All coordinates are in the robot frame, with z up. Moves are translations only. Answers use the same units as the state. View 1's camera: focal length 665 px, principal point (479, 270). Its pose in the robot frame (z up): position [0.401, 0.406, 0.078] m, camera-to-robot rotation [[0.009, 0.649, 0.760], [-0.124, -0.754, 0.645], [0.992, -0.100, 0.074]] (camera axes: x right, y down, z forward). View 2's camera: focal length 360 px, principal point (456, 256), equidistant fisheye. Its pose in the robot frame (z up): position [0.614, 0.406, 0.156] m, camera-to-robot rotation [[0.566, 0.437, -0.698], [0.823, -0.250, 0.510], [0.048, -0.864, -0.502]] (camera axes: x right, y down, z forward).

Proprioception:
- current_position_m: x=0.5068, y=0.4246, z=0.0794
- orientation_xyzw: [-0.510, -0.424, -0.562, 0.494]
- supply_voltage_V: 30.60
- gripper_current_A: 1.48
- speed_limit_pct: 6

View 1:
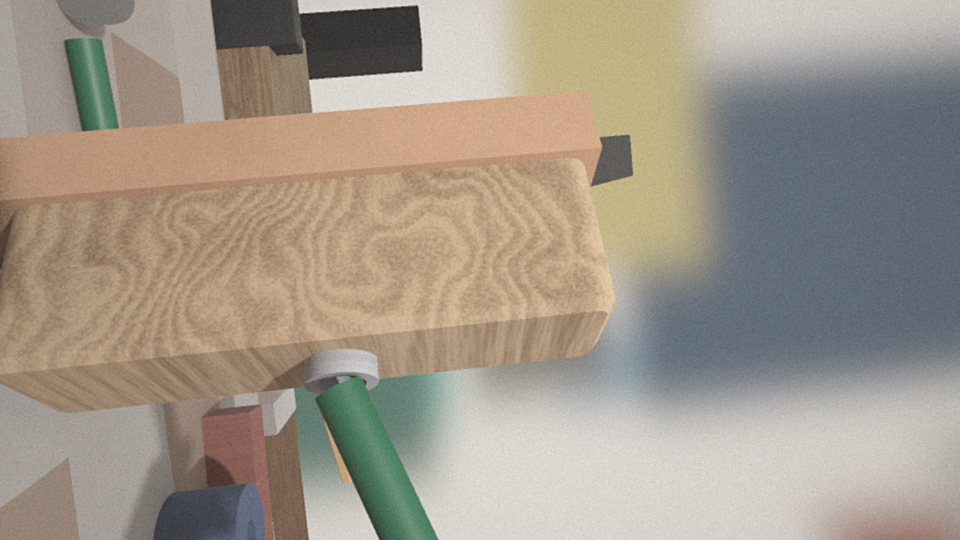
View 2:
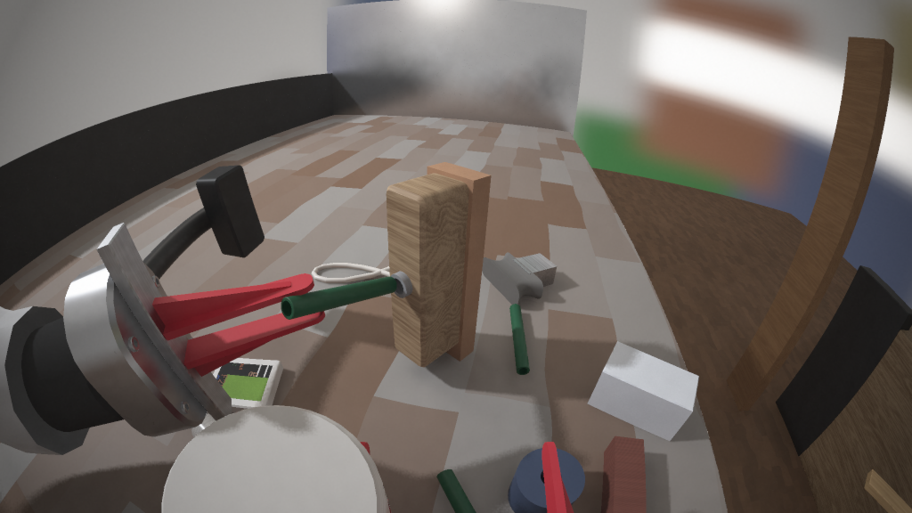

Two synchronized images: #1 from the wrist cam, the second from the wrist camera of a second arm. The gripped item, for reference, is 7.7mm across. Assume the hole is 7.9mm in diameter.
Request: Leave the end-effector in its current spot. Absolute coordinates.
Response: x=0.5068, y=0.4246, z=0.0794
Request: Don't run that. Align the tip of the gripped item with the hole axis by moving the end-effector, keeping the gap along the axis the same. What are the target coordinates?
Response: x=0.5101, y=0.4254, z=0.0794
